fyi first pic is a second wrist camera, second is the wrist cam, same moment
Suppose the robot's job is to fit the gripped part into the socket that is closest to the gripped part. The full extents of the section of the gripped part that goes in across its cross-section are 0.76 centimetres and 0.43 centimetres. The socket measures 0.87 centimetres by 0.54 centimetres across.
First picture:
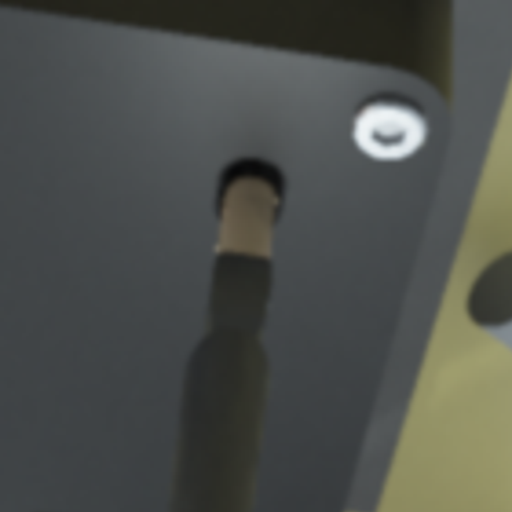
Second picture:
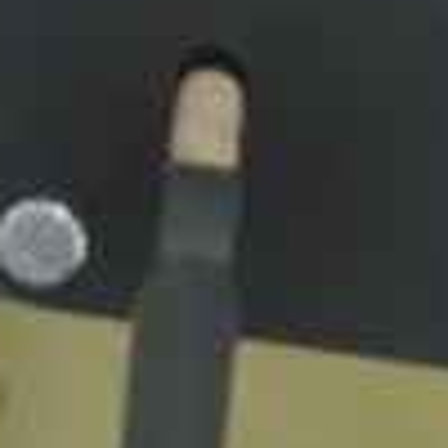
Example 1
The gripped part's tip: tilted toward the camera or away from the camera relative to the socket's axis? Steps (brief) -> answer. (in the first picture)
Tip at (248, 214)
30 mm back along its center line: (222, 416)
If it were straight, that would be at (215, 494)
The difference has a component of 65.3 px toward the camera
At about 8.02 px/mm, that's 65.3 / 8.02 = 8.1 mm
Its back end leans asin(8.1 / 30) = 16° that way, so its tip points away from the camera
Answer: away
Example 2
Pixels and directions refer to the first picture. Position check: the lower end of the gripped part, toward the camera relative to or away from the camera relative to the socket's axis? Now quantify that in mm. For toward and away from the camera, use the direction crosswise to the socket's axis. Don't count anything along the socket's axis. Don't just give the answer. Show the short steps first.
The first picture: tip at (248, 214), socket at (250, 195)
The second picture: tip at (206, 116), socket at (208, 108)
Let g be the gap along the axis, d the offset away from the first picture's camera, and s the offset to the right in the first picture
s ≈ 0.0 mm
In the first picture it looks 1.6 mm out along the axis: 0.71 g + 0.71 d = 1.6
In the second picture it looks 0.6 mm out along the axis: 0.23 g - 0.97 d = 0.6
Solving: g = 2.3 mm, d = -0.1 mm
Answer: 0.1 mm toward
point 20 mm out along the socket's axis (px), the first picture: (229, 369)
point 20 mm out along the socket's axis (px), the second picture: (199, 182)
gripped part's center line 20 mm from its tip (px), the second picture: (190, 273)
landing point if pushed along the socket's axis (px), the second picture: (207, 108)
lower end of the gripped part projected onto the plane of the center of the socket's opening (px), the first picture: (250, 195)
